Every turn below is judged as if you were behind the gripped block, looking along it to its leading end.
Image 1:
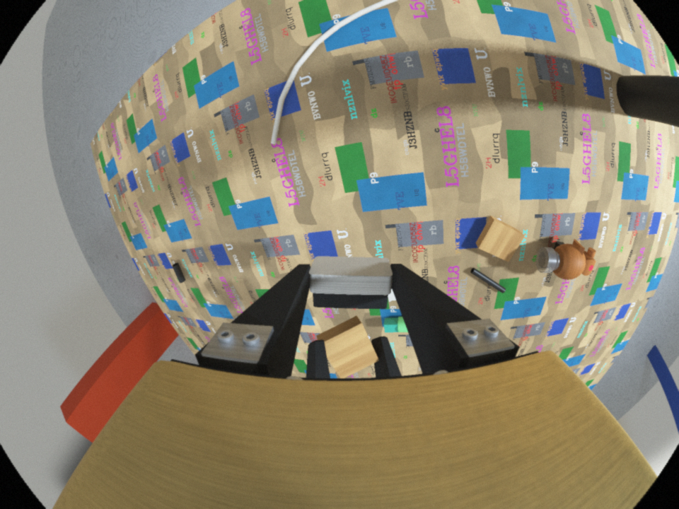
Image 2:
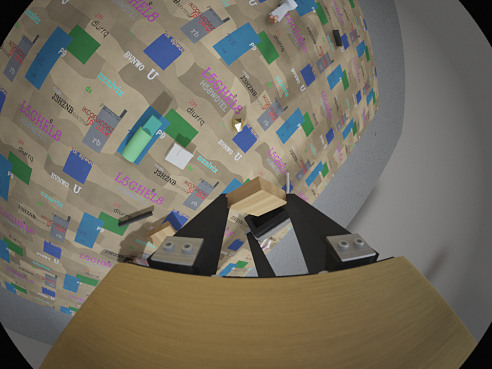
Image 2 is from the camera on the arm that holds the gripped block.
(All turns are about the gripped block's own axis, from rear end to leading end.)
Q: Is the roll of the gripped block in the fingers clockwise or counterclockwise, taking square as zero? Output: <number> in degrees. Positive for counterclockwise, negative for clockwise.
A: 13.8
